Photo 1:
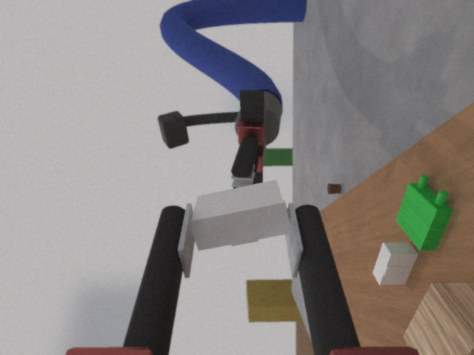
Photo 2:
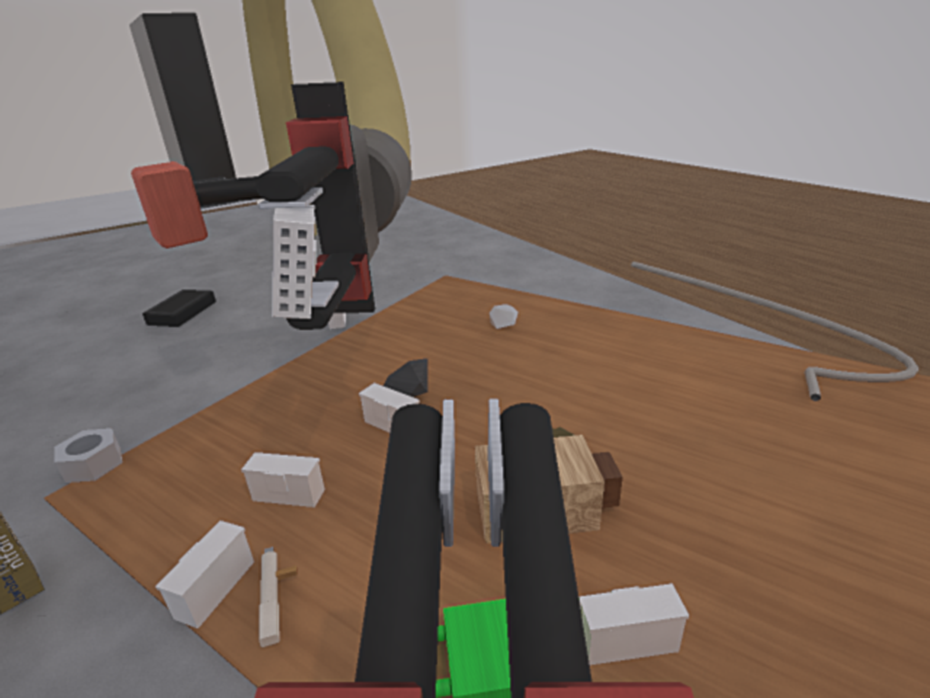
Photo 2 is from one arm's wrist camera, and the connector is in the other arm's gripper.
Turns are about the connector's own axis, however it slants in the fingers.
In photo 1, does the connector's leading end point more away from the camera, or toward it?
away

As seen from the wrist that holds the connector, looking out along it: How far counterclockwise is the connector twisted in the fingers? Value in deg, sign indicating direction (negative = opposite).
13
